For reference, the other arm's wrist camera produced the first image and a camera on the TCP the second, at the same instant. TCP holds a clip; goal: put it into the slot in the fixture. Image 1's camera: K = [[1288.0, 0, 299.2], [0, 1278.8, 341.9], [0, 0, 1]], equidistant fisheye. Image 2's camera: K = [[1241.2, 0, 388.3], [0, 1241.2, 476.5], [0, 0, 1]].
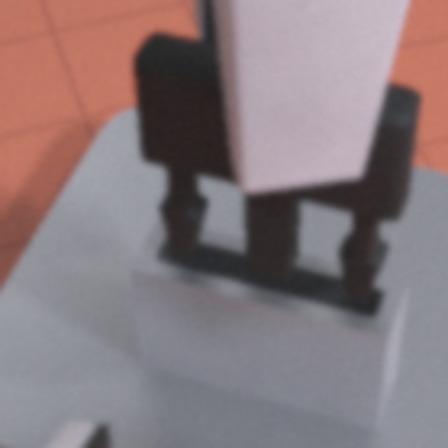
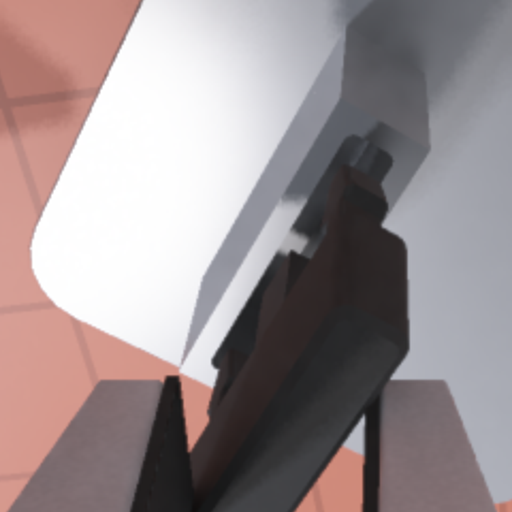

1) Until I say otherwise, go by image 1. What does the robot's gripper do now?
It's lined up and straight, so guide it straight in.
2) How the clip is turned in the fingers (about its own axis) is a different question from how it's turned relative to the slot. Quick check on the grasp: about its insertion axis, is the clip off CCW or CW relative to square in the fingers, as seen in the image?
CW
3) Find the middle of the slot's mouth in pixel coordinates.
(269, 274)
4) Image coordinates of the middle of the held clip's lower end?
(272, 263)
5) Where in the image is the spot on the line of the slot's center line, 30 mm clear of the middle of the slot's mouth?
(270, 141)
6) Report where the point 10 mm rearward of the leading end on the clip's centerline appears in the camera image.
(272, 221)
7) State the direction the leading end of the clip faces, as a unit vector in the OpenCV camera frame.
[-0.03, 0.61, 0.79]
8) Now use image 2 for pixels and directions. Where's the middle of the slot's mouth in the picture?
(297, 267)
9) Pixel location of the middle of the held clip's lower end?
(296, 280)
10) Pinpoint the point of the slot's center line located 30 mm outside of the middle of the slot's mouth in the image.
(280, 399)
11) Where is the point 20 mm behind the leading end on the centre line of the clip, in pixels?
(286, 365)
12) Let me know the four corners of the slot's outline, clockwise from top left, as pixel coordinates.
(349, 130), (397, 158), (251, 386), (207, 365)
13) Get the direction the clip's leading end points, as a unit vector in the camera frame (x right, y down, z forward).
[0.00, -0.61, 0.79]
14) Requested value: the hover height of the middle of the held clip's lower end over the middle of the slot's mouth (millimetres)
2.5
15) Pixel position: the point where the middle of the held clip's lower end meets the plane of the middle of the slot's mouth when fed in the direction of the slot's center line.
(298, 270)
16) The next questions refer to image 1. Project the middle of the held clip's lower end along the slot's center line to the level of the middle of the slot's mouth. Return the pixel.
(271, 273)
